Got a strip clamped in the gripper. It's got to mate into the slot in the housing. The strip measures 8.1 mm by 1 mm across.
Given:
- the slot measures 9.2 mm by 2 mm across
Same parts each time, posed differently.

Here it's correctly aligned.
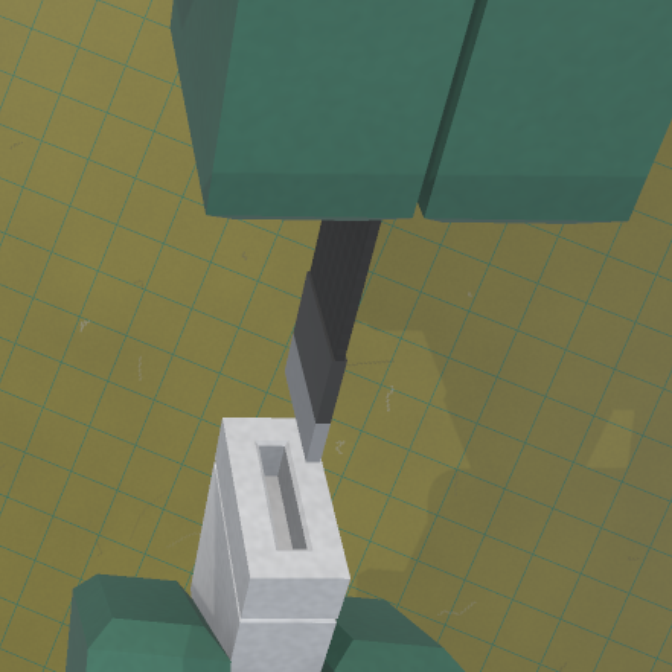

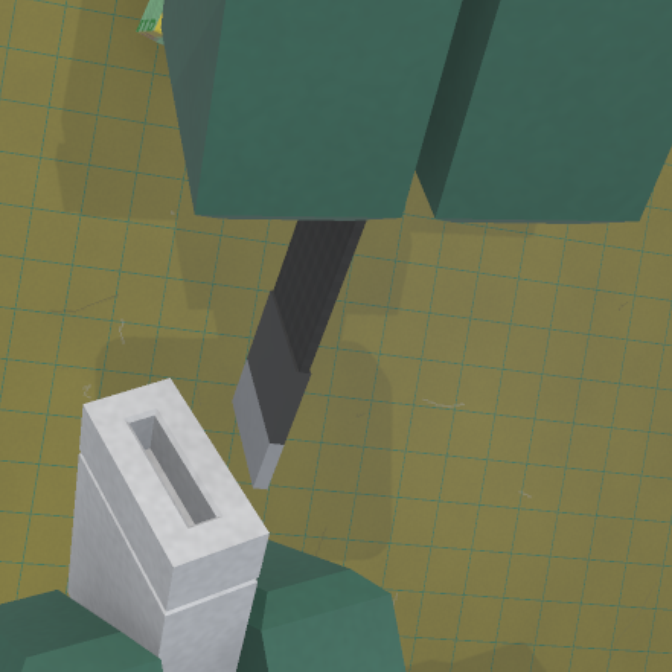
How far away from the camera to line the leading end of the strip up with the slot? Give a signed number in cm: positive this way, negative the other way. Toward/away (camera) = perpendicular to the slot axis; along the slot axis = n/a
-0.16
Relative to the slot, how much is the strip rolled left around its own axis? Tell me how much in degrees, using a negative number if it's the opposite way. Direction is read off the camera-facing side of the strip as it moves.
21
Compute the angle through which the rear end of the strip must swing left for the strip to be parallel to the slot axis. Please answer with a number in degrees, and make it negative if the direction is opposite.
6
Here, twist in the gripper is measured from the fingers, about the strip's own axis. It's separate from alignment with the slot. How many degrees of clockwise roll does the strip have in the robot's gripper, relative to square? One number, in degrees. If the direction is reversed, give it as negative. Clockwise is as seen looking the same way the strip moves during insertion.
-1

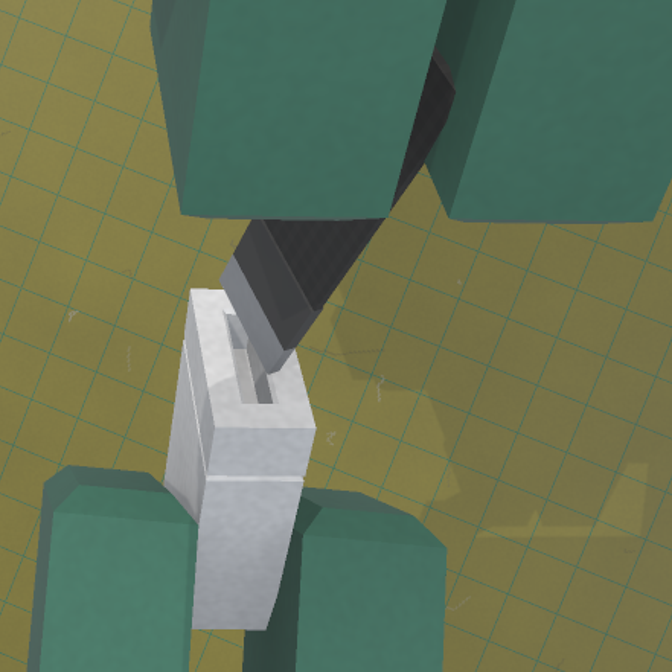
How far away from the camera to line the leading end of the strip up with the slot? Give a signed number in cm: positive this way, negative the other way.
-0.14
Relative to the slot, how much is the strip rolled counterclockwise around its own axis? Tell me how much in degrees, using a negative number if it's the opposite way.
22
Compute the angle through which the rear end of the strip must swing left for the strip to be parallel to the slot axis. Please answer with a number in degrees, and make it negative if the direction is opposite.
11
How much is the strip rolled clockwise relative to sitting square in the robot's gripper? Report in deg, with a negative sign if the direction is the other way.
-21
